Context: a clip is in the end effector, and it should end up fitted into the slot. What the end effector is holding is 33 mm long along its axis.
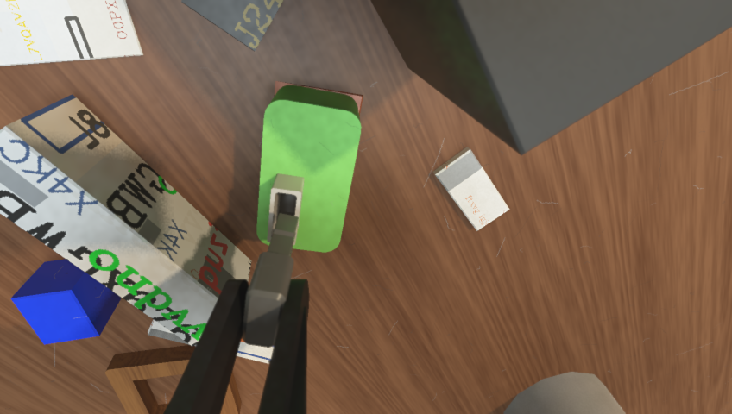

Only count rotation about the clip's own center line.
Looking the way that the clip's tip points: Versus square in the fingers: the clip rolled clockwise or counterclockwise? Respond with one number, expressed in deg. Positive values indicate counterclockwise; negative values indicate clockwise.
-14

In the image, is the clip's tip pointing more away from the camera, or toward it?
Away
